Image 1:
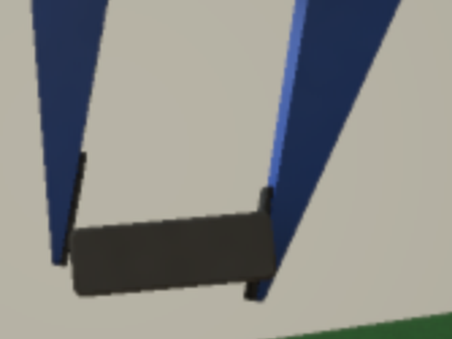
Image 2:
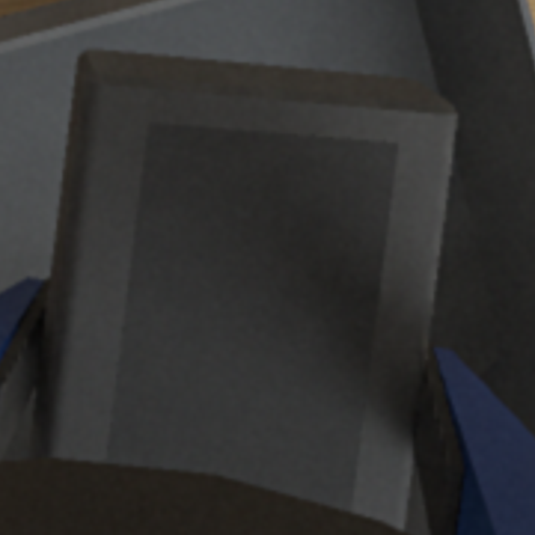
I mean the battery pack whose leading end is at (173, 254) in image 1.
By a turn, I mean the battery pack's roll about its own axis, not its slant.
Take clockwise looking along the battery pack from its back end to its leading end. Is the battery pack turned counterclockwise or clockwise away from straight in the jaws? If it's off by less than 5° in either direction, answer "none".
clockwise

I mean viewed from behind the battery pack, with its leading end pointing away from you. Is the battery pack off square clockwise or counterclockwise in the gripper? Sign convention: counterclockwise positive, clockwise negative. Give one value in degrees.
-15
